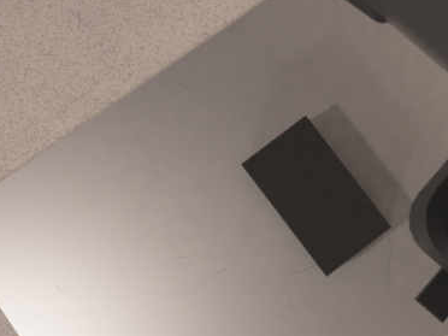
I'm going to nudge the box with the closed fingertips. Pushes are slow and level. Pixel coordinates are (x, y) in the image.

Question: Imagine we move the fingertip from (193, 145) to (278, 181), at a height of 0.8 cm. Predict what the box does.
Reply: It slides along with almost no turn.
